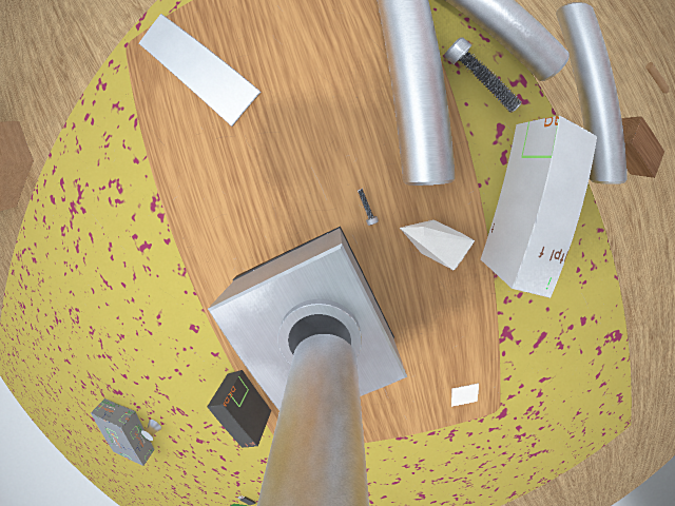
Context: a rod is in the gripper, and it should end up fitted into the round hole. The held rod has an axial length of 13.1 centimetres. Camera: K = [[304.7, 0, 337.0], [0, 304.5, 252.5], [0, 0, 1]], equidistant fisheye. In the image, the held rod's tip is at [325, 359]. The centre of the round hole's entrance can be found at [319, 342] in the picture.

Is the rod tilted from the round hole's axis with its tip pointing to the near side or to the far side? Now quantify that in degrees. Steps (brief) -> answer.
If it were straight, the rod would be seen about 33° from end-on
It's seen about 33° from end-on
Its back end leans 33 - 33 = 0°
So: 0 deg

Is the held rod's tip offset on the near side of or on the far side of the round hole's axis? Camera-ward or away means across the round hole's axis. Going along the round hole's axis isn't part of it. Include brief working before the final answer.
Tip at [325, 359], round hole at [319, 342]
Gap along the axis ≈ 10.0 mm
Pushed straight in, it lands at [325, 348]
Its miss has a component of 6.0 px to the far side
Scale that way ≈ 1.6 px/mm
Offset = 6.0 / 1.6 = 3.8 mm
So: far side
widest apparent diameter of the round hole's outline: 63 px
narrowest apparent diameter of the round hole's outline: 53 px
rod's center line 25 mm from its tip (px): [322, 390]
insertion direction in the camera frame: [-0.01, -0.23, 0.97]
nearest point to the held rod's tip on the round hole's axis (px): [318, 352]
